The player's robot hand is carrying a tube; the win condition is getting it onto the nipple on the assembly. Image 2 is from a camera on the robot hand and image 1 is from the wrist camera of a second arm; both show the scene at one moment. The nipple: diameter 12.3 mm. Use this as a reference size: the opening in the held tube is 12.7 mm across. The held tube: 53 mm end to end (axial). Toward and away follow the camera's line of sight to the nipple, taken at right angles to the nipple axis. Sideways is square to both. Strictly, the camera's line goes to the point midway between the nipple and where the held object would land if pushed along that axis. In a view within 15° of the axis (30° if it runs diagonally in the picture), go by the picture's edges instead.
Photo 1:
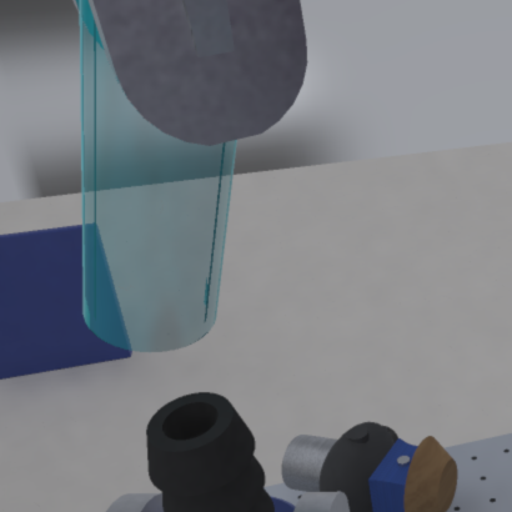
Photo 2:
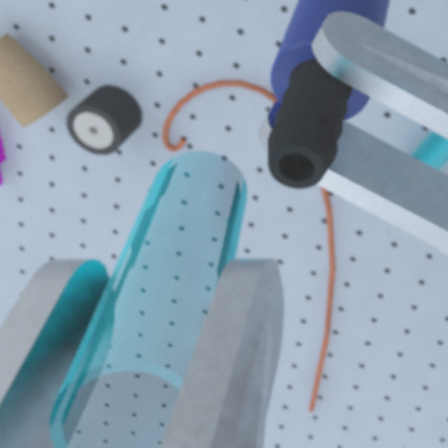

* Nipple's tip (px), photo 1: (190, 420)
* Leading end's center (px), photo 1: (152, 311)
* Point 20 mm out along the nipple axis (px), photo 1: (140, 278)
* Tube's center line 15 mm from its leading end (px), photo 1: (157, 212)
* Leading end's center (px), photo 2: (200, 192)
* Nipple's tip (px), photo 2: (296, 167)
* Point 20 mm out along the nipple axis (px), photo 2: (270, 255)
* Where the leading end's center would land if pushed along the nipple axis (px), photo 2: (211, 166)
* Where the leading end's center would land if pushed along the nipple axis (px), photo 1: (166, 352)
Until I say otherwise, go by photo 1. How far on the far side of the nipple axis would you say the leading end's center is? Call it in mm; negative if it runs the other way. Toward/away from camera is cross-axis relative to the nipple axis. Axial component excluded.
+14
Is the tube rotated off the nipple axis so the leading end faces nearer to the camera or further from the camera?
Further
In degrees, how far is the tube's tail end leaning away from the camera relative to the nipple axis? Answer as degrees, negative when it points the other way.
-11
